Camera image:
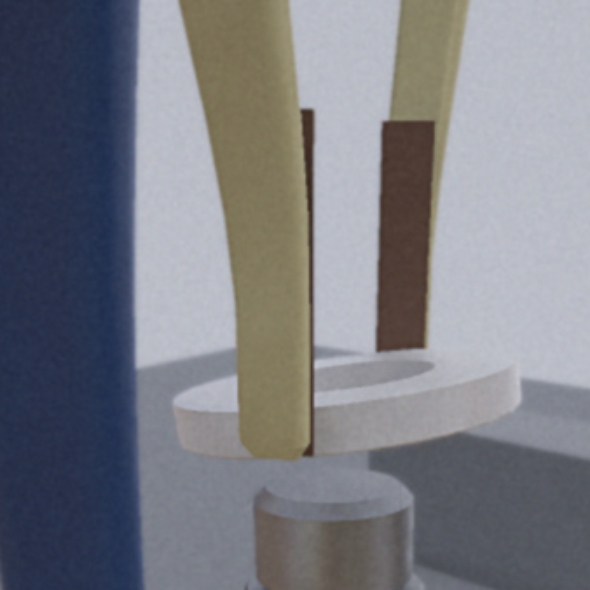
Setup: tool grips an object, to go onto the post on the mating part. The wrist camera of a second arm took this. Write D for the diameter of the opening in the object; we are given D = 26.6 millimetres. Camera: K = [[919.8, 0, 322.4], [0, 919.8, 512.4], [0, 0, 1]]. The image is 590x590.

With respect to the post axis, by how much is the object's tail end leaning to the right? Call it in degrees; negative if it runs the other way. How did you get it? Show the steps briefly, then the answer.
Leading end at [348, 417]
10 mm back along its center line: [340, 348]
If it were straight, that would be at [348, 348]
The difference has a component of 7.9 px to the left
At about 6.97 px/mm, that's 7.9 / 6.97 = 1.1 mm
Its tail end leans asin(1.1 / 10) = 6° that way, so its leading end points to the right
So: -6
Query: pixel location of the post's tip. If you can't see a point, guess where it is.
[333, 484]
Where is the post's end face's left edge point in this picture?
[265, 485]
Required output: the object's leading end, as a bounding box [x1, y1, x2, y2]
[180, 385, 520, 459]
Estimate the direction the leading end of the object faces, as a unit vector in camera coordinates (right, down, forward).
[0.13, 0.95, 0.27]
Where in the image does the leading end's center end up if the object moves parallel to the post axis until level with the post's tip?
[349, 485]
